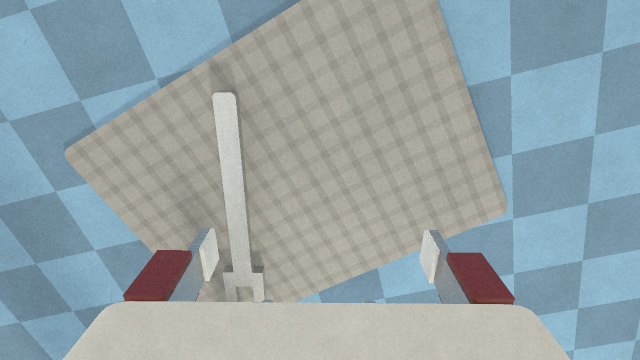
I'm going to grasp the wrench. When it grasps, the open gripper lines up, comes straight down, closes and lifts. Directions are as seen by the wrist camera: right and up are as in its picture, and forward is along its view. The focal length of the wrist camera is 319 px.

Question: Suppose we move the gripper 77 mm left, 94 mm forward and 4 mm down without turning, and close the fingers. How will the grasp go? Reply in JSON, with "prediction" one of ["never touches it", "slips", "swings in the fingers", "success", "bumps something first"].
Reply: {"prediction": "success"}
